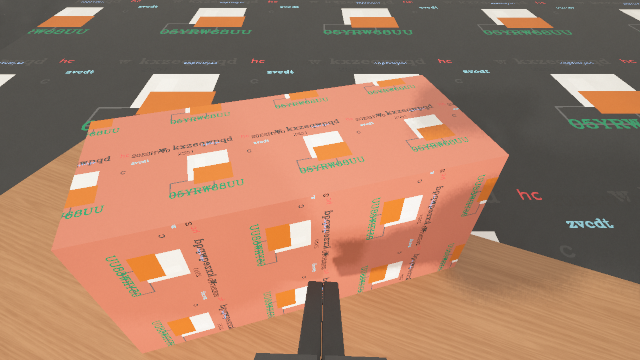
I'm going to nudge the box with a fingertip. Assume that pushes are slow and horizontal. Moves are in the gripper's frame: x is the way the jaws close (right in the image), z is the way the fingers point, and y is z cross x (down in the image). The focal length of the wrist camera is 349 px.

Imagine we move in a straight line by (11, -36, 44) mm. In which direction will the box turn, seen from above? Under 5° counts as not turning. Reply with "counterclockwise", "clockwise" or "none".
counterclockwise
